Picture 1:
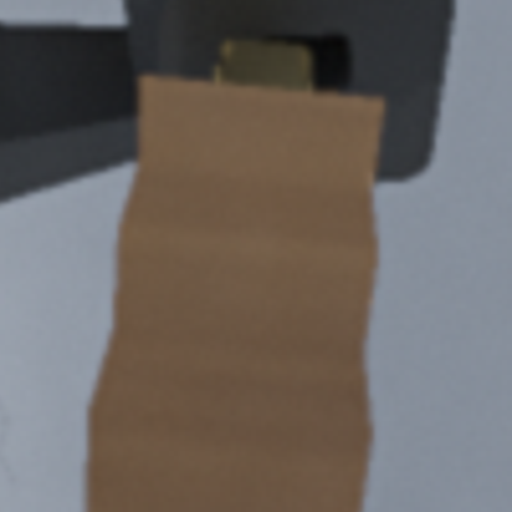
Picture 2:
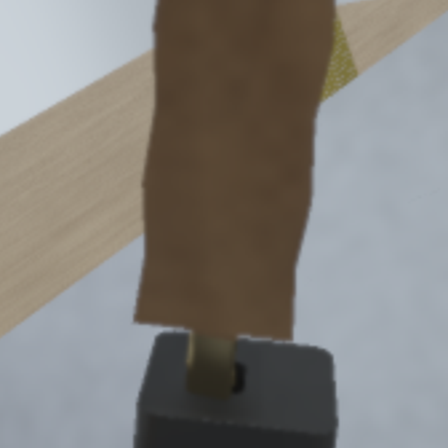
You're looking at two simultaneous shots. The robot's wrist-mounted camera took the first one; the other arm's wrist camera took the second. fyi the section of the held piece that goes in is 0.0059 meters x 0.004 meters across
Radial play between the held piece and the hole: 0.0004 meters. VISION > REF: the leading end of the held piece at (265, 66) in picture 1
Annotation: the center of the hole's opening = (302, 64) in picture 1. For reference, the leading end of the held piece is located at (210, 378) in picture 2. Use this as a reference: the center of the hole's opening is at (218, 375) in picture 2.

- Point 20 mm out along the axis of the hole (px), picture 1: (362, 297)
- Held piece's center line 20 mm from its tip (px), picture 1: (242, 302)
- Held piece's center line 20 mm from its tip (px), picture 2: (231, 170)
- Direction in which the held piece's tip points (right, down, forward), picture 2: [-0.08, 0.89, 0.44]
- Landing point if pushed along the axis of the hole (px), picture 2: (209, 386)
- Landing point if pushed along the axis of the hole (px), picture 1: (263, 58)
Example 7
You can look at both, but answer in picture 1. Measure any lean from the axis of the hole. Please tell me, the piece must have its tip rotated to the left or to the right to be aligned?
To the left.
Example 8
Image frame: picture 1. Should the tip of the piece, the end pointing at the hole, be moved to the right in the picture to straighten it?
No
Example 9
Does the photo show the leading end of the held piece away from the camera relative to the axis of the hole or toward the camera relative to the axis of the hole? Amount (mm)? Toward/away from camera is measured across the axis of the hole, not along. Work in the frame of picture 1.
Toward, 1 mm
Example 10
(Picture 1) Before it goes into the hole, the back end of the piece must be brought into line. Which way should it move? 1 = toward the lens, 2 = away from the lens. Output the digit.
2
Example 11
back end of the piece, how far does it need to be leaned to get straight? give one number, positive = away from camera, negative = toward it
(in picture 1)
+3°
